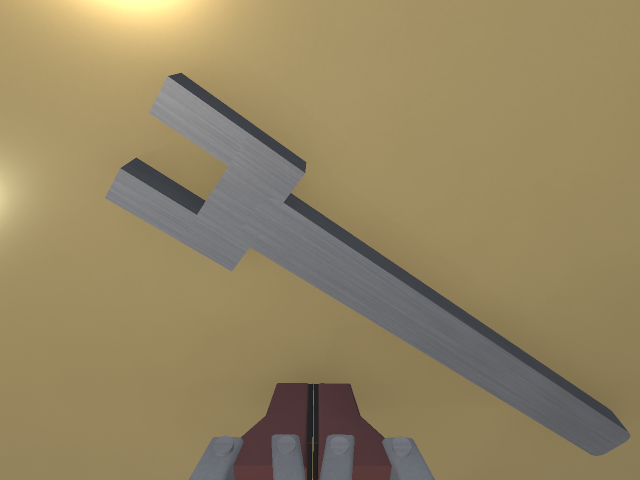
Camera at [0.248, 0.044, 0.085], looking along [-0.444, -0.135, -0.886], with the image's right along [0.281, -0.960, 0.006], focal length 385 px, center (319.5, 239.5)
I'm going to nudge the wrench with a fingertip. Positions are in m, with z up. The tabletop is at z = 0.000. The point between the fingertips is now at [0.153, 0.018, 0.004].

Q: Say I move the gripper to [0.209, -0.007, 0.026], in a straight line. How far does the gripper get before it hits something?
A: All the way
